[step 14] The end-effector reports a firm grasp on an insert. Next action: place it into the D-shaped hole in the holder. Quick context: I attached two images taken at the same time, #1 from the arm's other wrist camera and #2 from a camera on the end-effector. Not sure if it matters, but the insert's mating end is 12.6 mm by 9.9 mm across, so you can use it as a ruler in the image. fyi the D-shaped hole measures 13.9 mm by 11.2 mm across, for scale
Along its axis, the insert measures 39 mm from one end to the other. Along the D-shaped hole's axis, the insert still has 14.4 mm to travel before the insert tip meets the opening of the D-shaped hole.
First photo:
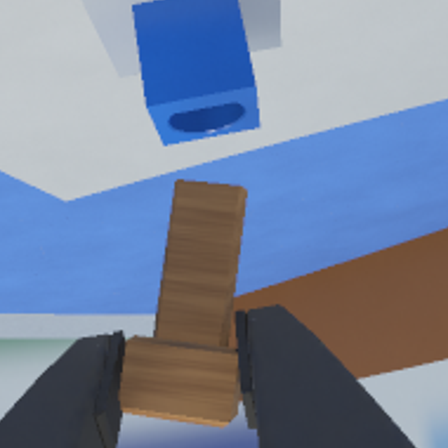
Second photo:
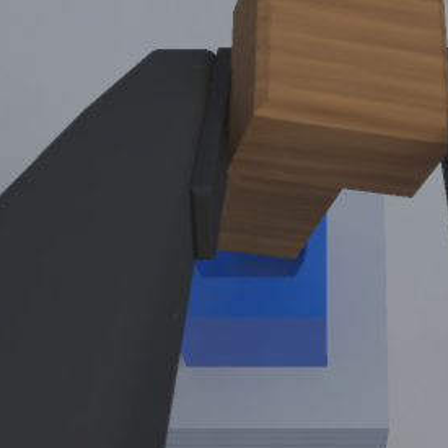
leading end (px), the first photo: [211, 187]
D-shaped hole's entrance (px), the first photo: [206, 118]
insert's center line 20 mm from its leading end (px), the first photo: [195, 303]
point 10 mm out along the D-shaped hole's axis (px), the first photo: [215, 168]
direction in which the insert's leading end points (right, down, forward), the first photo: [0.13, -0.97, 0.20]
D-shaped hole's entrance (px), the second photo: [249, 242]
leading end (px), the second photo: [251, 224]
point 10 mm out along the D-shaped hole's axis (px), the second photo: [244, 210]
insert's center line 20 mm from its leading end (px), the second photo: [298, 140]
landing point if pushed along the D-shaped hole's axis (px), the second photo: [258, 269]
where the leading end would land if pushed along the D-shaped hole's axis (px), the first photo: [198, 111]

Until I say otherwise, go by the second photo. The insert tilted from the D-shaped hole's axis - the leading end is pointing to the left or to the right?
left

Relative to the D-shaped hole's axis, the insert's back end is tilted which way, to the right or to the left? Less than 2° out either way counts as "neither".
right

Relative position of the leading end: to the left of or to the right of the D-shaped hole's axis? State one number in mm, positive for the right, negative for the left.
0.5

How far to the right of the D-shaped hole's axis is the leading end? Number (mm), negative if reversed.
0.5

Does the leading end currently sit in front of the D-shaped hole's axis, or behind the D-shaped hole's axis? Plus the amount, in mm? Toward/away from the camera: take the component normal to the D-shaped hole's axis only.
in front, 3.7 mm

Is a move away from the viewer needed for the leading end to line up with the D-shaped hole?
yes

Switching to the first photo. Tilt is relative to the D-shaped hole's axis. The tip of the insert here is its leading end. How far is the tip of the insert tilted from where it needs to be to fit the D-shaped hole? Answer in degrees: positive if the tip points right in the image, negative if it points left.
+17°

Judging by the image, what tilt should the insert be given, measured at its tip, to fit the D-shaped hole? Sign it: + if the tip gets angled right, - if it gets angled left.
-17°
